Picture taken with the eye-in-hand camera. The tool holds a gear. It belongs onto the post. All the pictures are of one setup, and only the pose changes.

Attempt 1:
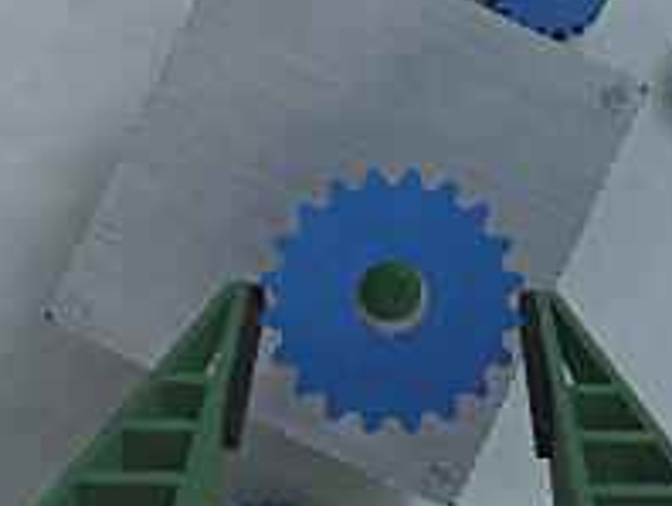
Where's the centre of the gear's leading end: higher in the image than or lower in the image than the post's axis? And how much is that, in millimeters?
0.1 mm higher
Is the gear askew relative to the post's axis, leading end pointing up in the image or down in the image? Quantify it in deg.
0 deg
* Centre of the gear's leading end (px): (391, 297)
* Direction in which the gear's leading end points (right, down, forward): [-0.02, 0.06, 1.00]

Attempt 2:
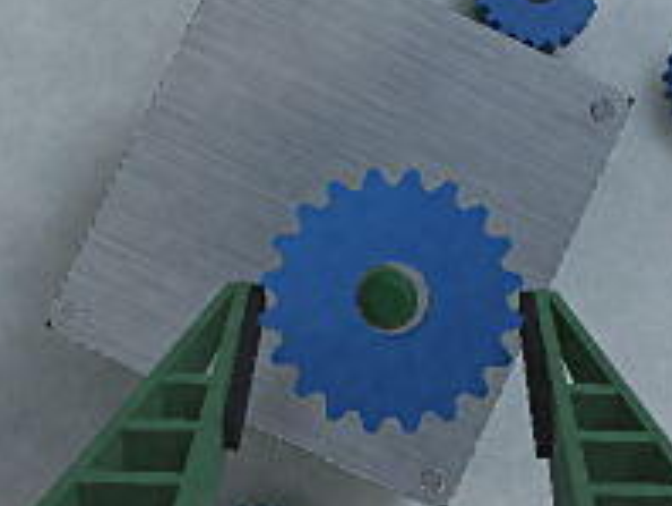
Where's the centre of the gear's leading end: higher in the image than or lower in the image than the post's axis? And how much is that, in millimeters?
1.8 mm higher
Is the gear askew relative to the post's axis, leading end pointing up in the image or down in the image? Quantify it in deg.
0 deg
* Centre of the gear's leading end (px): (392, 297)
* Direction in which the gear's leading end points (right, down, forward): [-0.02, 0.06, 1.00]

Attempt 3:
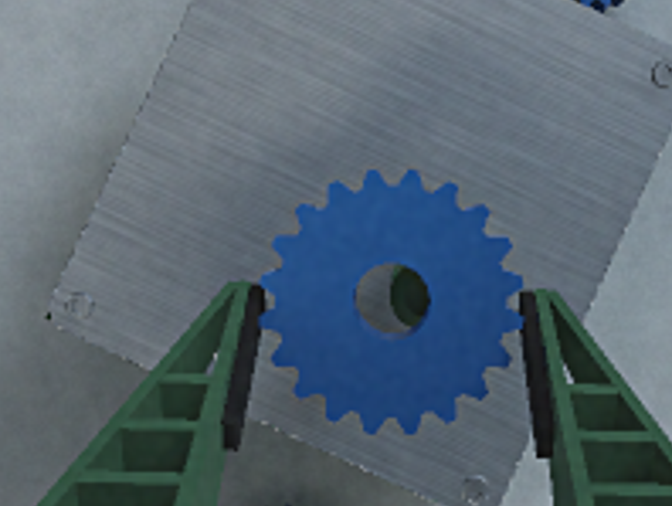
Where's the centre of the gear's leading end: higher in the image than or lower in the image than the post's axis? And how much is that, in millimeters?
0.1 mm higher
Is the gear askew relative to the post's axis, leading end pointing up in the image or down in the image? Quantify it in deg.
0 deg
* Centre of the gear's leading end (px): (392, 296)
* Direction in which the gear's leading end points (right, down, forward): [-0.01, 0.03, 1.00]
